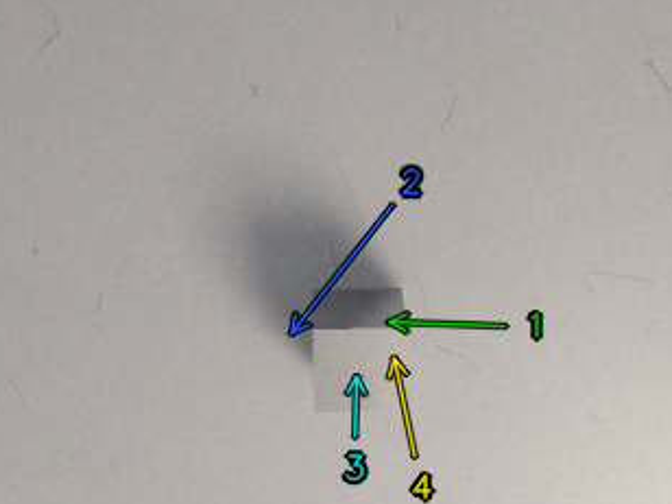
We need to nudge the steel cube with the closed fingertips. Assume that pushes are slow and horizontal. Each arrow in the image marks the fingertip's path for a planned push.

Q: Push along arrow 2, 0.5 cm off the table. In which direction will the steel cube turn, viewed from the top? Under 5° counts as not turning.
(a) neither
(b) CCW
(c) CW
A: b
